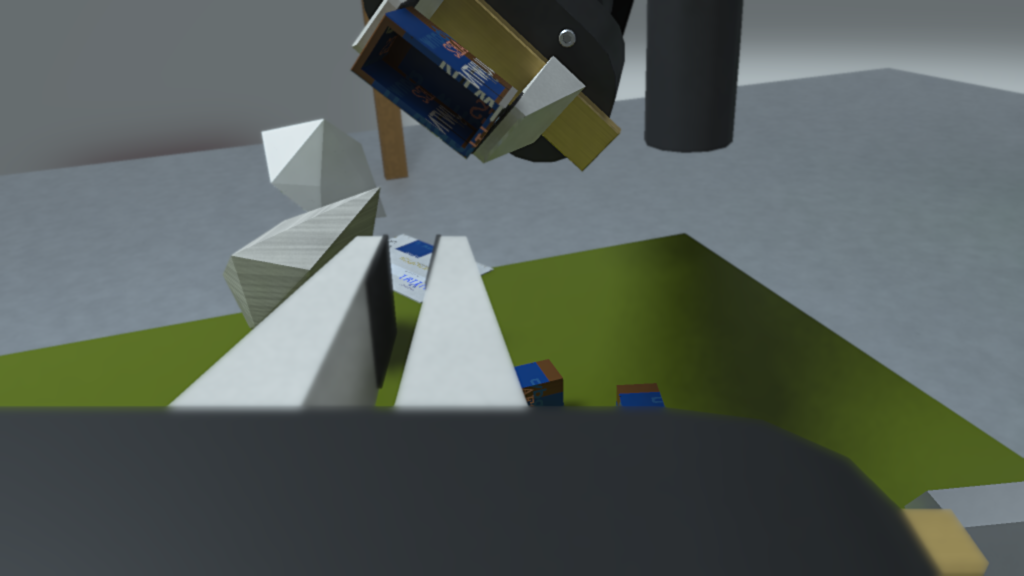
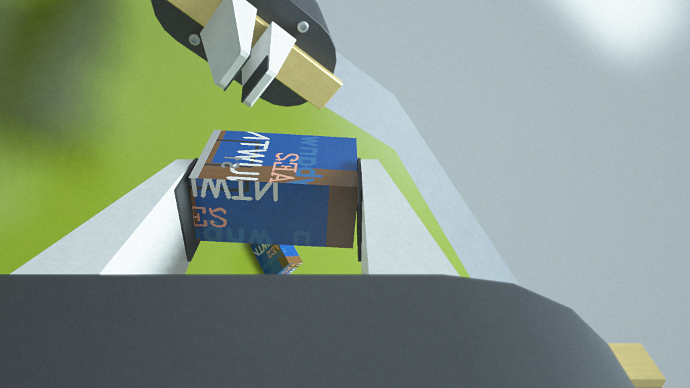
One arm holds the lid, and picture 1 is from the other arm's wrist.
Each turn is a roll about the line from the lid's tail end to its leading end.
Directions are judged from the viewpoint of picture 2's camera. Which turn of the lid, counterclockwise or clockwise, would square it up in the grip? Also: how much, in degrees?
counterclockwise, 4 degrees
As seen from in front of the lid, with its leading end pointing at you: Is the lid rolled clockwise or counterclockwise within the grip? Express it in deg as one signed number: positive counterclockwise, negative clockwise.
4
